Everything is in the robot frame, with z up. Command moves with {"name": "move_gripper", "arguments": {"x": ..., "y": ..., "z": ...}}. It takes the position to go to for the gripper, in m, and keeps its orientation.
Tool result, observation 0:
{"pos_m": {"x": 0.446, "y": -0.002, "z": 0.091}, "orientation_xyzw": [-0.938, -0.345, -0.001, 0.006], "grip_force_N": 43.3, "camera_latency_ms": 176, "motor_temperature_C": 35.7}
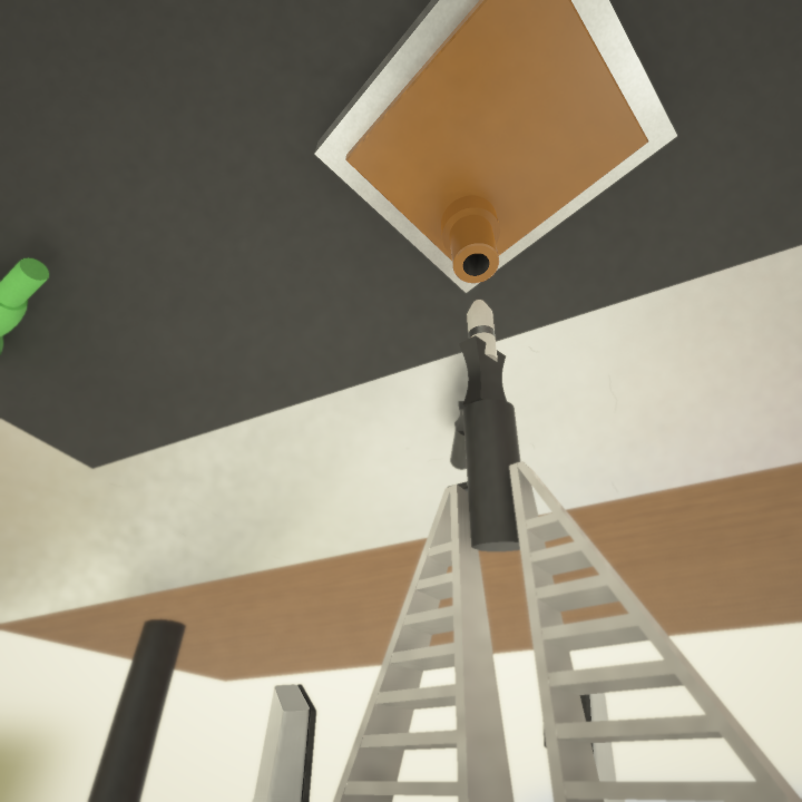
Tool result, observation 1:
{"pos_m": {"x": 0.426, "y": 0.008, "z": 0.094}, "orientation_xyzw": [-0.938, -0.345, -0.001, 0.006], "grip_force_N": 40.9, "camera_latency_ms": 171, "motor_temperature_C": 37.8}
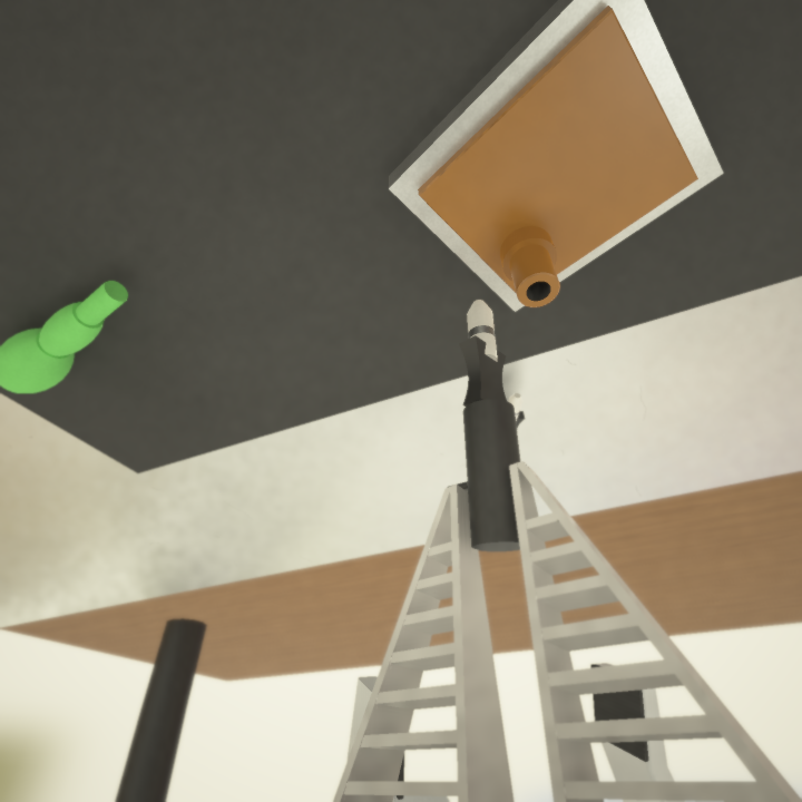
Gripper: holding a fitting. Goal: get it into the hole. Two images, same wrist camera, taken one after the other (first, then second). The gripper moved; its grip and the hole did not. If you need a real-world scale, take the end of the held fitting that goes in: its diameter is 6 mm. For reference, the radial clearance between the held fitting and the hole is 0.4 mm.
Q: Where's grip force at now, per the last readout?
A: 40.9 N

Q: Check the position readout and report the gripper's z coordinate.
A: 0.094 m

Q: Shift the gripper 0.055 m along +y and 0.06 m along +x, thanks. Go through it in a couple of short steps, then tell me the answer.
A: Now at {"x": 0.426, "y": 0.008, "z": 0.094}
Move by {"x": 0.060, "y": 0.055, "z": 0.000}
x: 0.426 + 0.060 = 0.486
y: 0.008 + 0.055 = 0.063
z: 0.094 + 0.000 = 0.094
So: {"name": "move_gripper", "arguments": {"x": 0.486, "y": 0.063, "z": 0.094}}
